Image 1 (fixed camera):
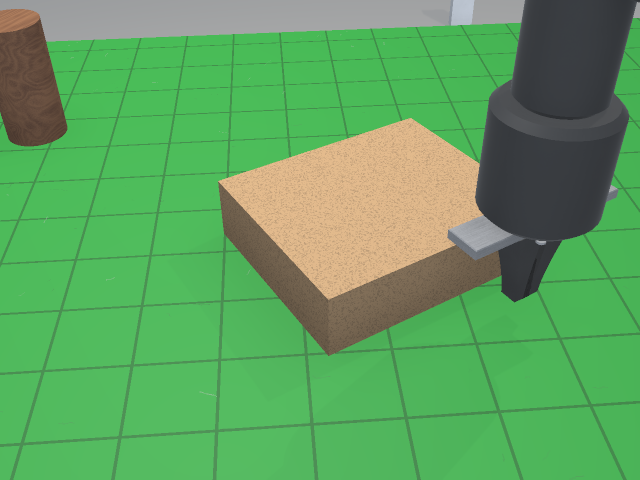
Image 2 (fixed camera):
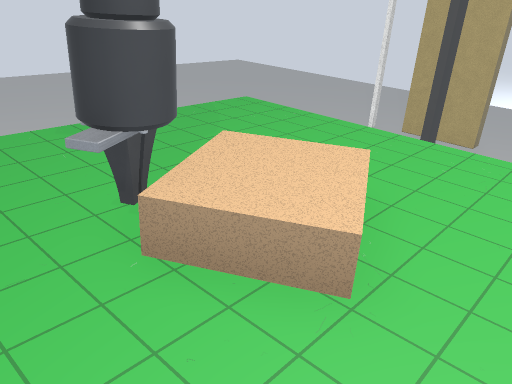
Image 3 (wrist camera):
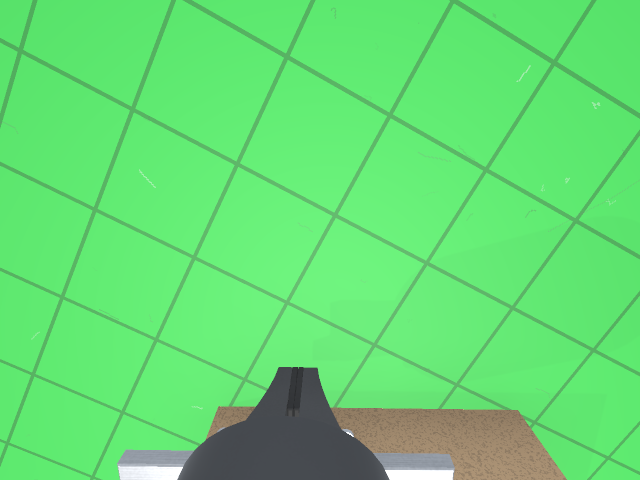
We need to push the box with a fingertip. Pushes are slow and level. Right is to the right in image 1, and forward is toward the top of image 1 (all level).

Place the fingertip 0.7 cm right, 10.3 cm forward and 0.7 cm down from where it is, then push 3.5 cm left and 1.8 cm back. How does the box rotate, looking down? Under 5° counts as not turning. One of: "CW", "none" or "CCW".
none
